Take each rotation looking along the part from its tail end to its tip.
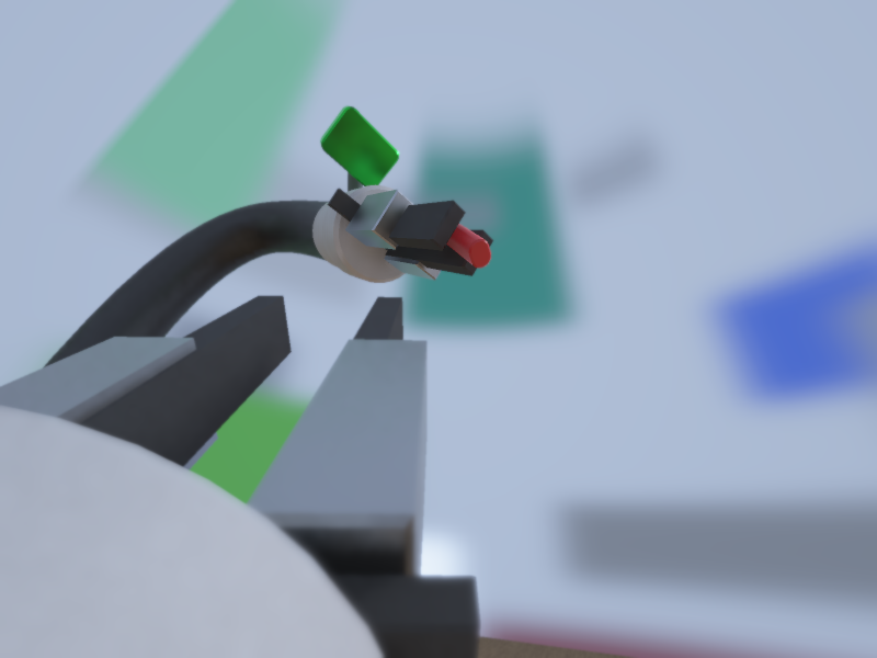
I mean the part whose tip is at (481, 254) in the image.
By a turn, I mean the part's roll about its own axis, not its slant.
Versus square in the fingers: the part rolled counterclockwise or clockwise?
counterclockwise
